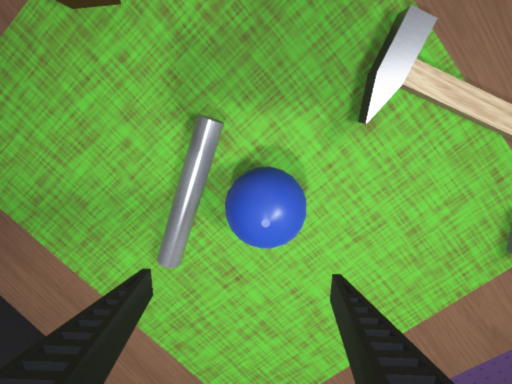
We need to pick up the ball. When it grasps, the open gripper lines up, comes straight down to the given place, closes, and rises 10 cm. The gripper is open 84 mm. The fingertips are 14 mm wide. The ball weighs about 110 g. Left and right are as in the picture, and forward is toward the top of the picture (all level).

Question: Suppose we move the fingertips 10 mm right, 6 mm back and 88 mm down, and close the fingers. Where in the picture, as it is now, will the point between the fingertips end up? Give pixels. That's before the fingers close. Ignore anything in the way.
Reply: (263, 223)

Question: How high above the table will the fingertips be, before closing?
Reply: 66 mm

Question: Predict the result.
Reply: It slips out of the fingers as they lift.
